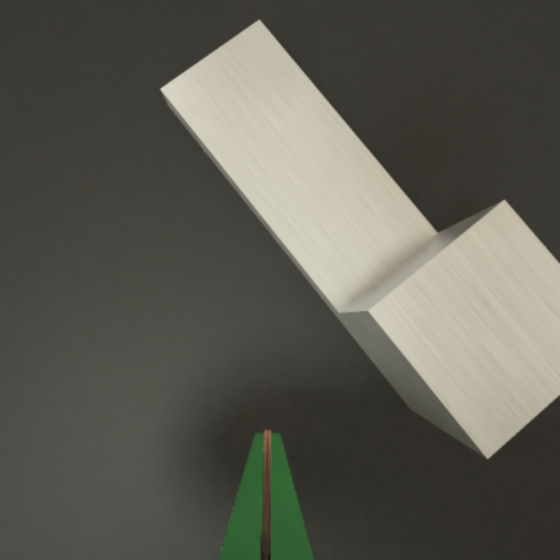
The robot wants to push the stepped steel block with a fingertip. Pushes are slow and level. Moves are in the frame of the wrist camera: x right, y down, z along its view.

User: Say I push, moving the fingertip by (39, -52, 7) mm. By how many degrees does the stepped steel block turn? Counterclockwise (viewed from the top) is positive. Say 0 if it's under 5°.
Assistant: 0

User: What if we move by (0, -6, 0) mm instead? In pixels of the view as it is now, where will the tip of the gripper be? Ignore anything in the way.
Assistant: (267, 428)

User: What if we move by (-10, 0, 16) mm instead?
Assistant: (240, 425)
